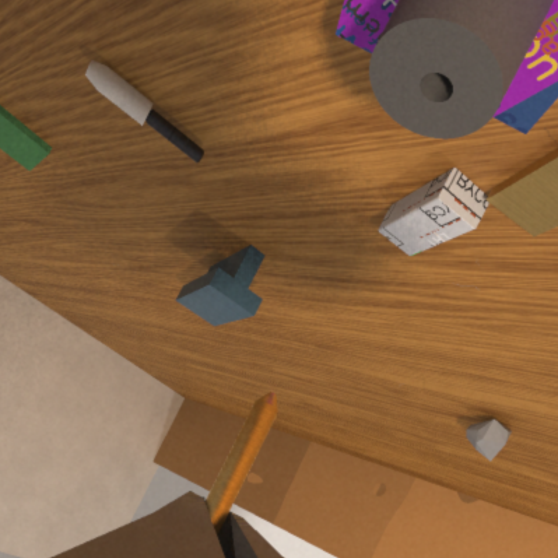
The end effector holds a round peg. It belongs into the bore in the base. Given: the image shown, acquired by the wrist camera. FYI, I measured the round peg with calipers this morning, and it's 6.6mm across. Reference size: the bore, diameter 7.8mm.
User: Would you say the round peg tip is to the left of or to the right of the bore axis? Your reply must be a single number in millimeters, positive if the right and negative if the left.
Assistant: -1.2
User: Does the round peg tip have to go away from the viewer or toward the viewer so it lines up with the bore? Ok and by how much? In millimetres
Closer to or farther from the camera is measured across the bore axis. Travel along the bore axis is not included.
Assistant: 14.2 mm toward
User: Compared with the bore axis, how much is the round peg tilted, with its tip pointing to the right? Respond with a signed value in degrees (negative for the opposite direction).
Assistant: -1
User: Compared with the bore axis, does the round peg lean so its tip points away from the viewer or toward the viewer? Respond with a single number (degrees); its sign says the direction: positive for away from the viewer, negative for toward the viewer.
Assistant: 9
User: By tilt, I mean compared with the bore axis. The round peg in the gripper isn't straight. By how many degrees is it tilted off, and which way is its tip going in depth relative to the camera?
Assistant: 9°, tip away from the camera
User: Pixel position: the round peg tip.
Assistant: (273, 393)
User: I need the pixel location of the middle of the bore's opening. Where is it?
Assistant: (436, 87)
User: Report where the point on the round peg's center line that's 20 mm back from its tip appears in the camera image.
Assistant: (239, 462)
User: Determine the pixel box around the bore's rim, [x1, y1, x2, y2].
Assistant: [419, 72, 453, 102]
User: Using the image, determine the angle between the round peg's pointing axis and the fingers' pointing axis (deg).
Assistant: 68
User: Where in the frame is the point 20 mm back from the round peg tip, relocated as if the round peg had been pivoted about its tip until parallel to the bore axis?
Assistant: (237, 463)
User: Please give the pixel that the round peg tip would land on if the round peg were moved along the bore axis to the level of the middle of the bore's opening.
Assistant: (410, 127)
